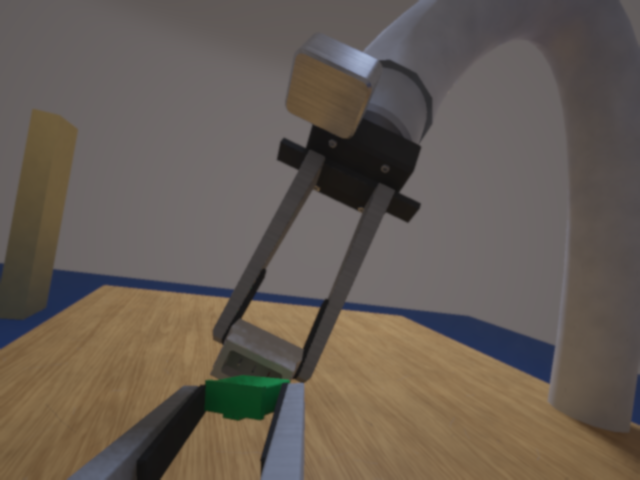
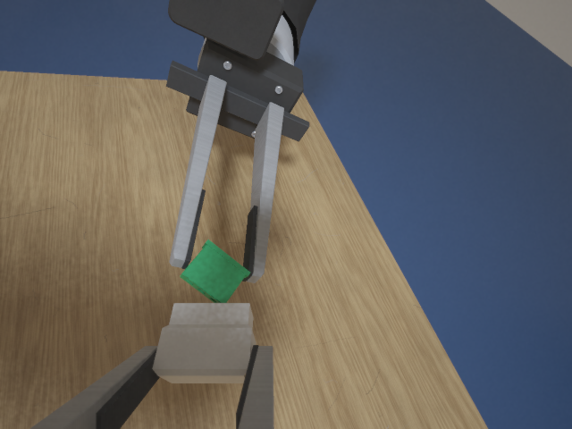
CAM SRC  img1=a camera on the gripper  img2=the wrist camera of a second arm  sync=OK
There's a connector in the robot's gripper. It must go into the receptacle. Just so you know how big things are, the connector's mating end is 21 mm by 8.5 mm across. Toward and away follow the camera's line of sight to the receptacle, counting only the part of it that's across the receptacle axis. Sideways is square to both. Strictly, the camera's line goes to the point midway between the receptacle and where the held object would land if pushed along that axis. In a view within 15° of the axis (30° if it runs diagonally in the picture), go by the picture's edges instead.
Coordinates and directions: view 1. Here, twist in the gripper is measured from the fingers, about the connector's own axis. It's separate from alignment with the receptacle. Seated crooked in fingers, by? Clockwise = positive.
+2°

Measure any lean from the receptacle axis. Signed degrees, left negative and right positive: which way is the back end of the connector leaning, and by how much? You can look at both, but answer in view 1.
-30°

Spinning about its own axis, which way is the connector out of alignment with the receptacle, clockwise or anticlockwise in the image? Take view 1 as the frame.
It's out anticlockwise.

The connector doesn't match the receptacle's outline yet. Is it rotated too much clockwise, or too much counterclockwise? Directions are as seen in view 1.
It's rotated too much counterclockwise.

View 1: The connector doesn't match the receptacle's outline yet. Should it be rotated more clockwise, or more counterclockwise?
It should be rotated more clockwise.

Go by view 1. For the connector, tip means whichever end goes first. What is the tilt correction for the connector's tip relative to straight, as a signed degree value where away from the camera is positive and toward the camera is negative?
-2°

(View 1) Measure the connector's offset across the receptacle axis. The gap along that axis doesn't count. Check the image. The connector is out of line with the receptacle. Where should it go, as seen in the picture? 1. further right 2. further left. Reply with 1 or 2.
2

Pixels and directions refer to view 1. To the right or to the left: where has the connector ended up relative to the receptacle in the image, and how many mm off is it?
To the right, 6.8 mm
